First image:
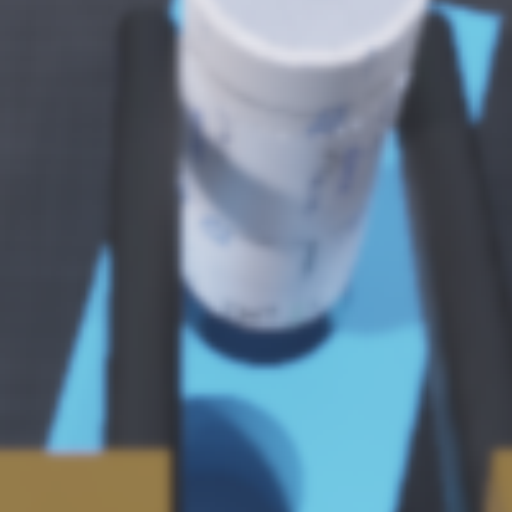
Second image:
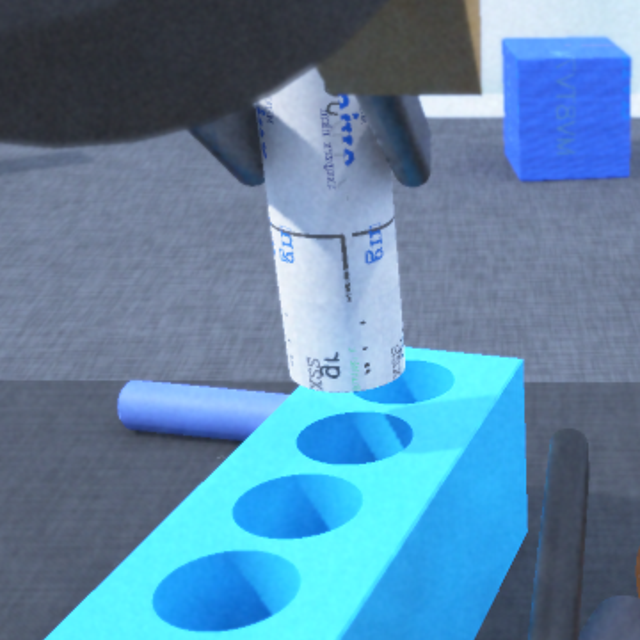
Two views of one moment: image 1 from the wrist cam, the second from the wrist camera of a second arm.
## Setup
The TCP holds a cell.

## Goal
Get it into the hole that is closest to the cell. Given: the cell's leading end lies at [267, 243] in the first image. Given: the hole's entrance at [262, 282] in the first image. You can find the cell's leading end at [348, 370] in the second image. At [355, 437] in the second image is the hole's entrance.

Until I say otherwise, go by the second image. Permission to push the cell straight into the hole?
Yes. It's lined up and straight, so slide it straight in.
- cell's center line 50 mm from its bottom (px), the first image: [297, 36]
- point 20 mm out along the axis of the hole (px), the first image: [271, 219]
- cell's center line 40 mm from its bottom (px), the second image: [322, 119]
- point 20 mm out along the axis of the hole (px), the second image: [343, 326]
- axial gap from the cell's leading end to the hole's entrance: 12.2 mm
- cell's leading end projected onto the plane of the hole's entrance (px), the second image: [355, 436]
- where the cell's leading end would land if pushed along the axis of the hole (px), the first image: [262, 280]

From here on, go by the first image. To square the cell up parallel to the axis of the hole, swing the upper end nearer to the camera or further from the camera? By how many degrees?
0 deg
